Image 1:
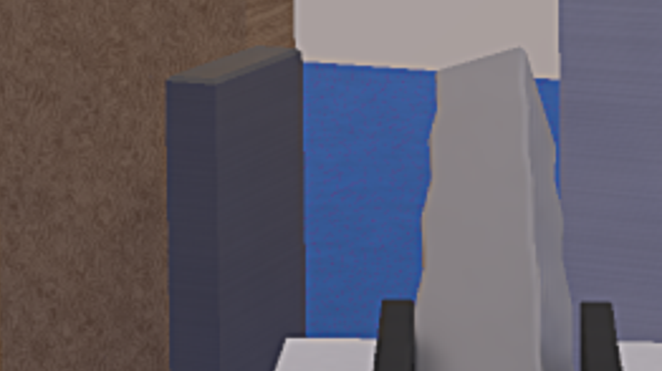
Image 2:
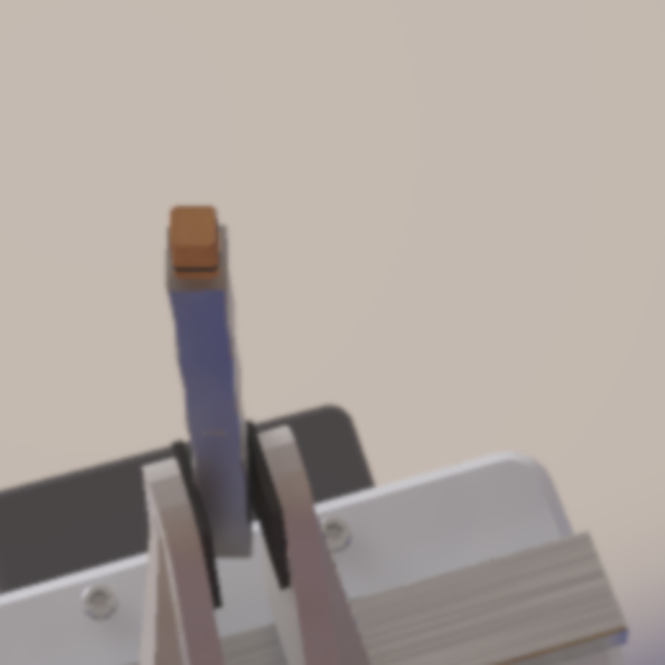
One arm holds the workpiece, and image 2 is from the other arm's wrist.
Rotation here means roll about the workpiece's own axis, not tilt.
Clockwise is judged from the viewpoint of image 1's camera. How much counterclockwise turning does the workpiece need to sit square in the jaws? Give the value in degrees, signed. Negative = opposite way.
-17
